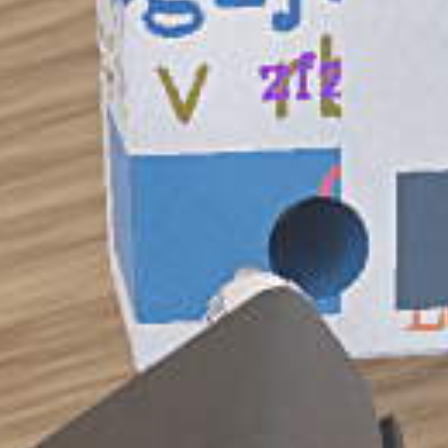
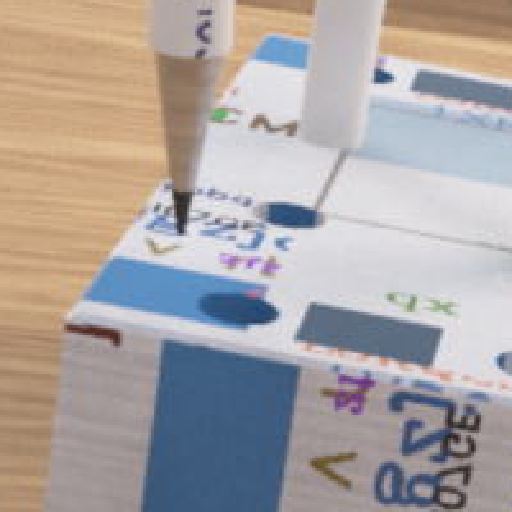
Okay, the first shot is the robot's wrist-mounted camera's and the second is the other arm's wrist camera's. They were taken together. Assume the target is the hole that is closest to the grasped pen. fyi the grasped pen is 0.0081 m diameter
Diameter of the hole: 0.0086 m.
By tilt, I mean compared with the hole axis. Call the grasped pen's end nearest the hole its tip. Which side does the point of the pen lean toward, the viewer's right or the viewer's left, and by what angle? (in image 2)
The viewer's right, 4.4°

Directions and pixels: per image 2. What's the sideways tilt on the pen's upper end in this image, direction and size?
Left, 4.4°

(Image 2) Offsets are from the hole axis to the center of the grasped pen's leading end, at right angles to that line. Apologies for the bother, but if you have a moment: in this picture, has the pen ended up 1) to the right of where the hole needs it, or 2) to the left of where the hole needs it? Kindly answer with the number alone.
2

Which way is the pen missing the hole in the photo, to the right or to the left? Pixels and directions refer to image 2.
It's missing it to the left.

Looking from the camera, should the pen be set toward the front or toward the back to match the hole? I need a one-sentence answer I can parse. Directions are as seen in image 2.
It should be set toward the front.

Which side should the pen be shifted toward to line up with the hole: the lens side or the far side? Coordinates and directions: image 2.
the lens side

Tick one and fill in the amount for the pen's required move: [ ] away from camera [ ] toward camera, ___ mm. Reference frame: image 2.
Toward camera, 1.2 mm
